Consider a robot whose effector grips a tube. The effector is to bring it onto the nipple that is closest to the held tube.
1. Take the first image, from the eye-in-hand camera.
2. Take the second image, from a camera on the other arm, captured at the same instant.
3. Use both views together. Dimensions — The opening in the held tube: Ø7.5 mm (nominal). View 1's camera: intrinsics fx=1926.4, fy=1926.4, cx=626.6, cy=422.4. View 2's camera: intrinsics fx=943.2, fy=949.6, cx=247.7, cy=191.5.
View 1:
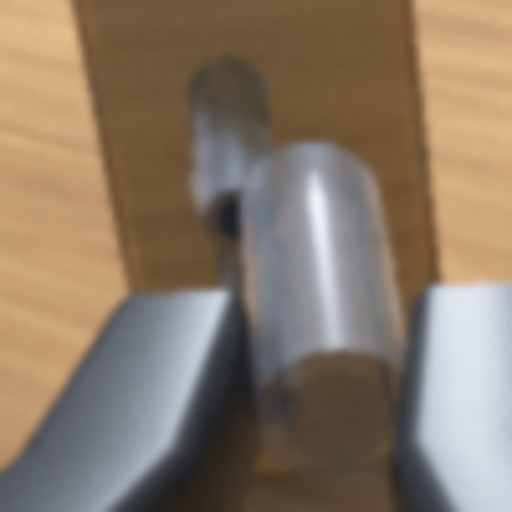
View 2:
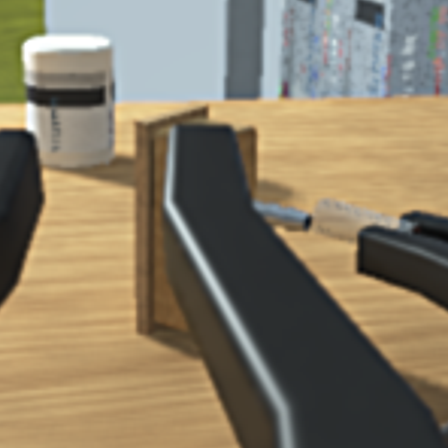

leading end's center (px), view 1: (310, 201)
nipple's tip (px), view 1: (239, 220)
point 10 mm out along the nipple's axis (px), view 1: (244, 276)
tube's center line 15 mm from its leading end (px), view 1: (322, 302)
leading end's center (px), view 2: (319, 214)
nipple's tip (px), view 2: (307, 223)
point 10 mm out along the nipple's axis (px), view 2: (339, 230)
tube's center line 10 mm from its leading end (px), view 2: (350, 224)
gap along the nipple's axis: 1 mm
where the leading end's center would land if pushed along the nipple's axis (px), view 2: (317, 214)
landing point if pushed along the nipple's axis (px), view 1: (309, 197)
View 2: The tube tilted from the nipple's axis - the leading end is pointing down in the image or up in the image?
up
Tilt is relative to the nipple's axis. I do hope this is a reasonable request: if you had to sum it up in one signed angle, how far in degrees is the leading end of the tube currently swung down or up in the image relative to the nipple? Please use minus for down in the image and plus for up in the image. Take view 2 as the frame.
+4.6°
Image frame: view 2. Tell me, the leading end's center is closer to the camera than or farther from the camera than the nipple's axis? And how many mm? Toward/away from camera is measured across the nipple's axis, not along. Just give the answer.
5 mm farther
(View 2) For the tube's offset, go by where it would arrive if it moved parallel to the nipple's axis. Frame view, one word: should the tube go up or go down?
down
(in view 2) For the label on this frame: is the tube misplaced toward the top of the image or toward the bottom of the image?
Top
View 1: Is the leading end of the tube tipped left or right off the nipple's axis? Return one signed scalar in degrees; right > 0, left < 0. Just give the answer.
1.0
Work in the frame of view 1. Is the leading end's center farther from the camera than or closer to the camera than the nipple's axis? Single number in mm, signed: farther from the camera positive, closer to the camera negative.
-1
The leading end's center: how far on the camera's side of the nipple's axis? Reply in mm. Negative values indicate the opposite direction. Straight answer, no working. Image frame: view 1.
1
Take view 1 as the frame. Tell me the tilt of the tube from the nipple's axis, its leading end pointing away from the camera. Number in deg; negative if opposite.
-4.5
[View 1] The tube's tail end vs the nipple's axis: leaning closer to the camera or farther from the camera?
farther
